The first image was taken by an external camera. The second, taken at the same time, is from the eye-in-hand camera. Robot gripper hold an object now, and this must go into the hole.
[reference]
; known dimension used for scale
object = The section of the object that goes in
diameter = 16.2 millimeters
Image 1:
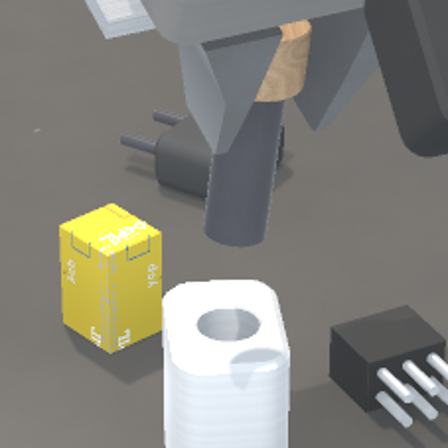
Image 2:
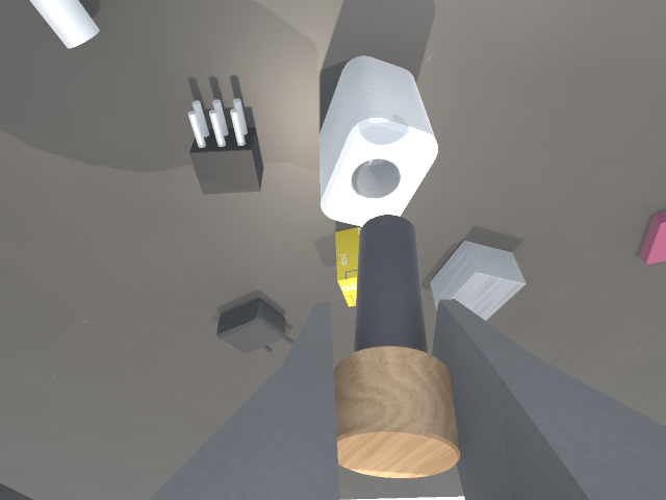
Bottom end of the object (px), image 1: (234, 230)
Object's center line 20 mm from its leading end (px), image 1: (243, 162)
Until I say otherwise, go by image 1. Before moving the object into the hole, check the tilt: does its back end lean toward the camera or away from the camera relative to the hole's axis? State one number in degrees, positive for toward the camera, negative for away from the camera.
-1
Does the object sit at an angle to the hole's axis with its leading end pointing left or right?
Left
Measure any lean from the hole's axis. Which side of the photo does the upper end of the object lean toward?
The right.
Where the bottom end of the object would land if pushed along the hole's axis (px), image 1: (233, 329)
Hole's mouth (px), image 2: (376, 180)
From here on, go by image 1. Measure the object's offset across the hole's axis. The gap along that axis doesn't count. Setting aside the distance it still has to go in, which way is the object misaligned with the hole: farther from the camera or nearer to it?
Nearer
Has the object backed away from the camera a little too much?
No
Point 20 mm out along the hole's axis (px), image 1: (228, 258)
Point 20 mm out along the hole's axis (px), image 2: (382, 220)
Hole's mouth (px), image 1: (228, 323)
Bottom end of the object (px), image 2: (387, 236)
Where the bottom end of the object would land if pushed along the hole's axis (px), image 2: (376, 172)
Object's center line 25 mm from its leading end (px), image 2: (389, 307)
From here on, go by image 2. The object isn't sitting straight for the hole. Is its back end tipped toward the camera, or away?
Toward
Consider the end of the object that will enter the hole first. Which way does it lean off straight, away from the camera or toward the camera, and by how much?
Away from the camera, 3°
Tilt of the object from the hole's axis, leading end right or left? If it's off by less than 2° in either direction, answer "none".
Right
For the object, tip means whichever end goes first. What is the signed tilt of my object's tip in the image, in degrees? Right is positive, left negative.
5°
